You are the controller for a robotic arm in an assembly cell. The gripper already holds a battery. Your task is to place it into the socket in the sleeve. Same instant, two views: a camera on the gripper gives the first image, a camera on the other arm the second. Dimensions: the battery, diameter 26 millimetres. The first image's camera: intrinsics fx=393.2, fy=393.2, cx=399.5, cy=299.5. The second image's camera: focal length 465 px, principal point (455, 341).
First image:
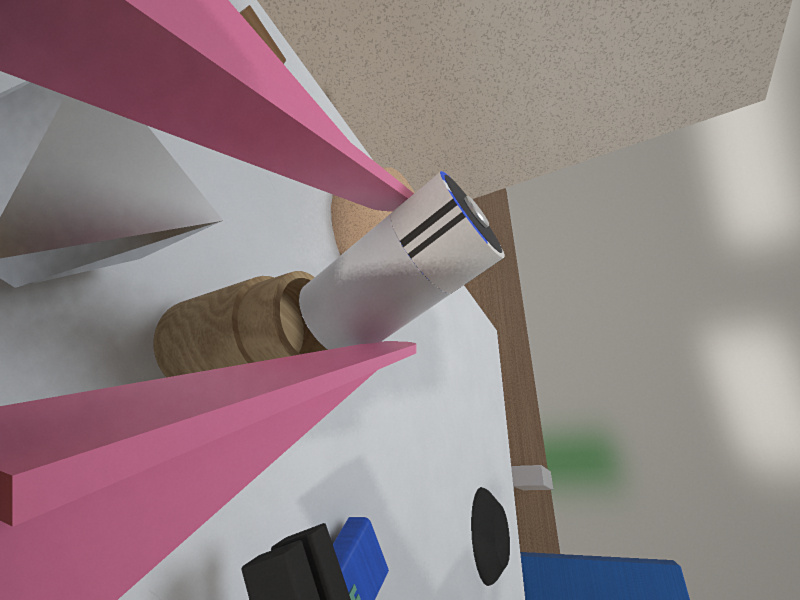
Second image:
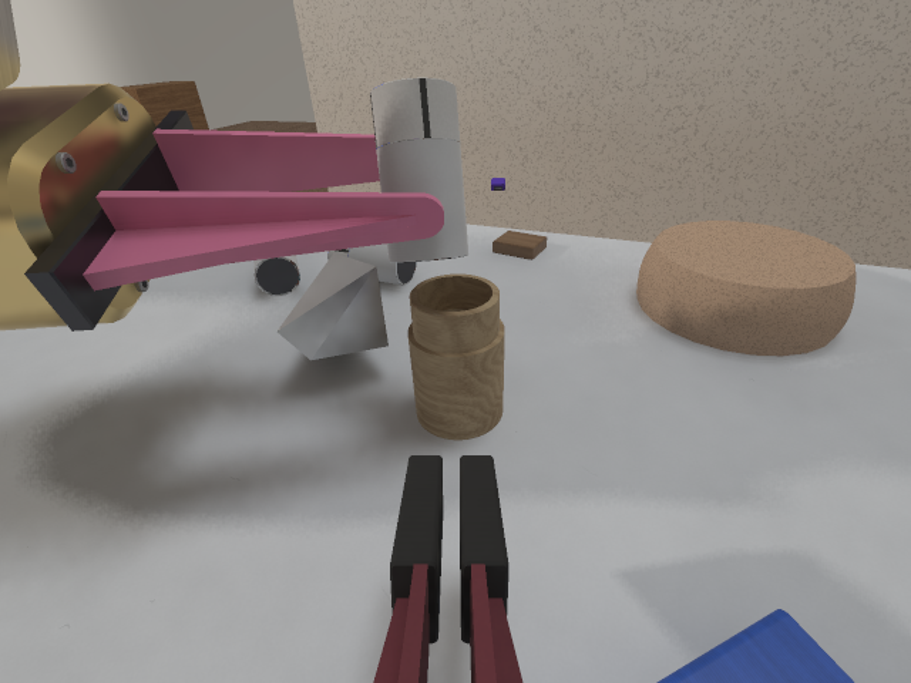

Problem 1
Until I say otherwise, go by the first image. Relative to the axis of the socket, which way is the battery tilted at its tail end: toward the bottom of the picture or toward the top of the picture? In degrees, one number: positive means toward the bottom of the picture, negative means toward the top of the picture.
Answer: -20.3

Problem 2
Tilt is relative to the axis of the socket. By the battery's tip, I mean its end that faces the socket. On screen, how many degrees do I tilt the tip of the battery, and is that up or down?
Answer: 20.3°, up

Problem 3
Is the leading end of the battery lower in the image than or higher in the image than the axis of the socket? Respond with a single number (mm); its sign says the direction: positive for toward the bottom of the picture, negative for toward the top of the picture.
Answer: 2.6

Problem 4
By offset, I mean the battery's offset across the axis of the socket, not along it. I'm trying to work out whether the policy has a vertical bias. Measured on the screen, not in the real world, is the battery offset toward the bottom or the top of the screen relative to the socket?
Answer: Bottom

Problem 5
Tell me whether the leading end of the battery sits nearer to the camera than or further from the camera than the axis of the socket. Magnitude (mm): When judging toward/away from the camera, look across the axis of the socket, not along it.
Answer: nearer, 8.3 mm

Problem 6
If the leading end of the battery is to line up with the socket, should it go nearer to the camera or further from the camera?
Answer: further

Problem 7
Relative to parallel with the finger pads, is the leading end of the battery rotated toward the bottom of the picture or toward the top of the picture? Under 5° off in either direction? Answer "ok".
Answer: down
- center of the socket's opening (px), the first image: (309, 317)
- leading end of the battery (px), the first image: (333, 320)
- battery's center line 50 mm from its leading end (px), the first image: (474, 213)
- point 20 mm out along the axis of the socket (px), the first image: (360, 304)
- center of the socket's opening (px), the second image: (454, 292)
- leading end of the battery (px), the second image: (429, 258)
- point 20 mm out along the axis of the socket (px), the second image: (452, 238)
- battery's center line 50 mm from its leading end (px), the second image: (413, 91)
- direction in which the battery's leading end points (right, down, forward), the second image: [0.08, 0.97, 0.23]
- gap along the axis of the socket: 14.8 mm
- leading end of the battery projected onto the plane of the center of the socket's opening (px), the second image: (432, 299)
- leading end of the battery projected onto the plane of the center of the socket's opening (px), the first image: (294, 329)

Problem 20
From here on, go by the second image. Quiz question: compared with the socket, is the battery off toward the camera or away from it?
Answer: Toward it

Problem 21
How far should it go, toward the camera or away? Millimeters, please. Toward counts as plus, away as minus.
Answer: -3.8 mm

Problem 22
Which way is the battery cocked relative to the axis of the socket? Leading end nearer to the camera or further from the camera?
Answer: nearer

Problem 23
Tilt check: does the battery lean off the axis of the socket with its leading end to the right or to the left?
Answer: right

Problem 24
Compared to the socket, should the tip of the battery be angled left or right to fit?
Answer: Left.
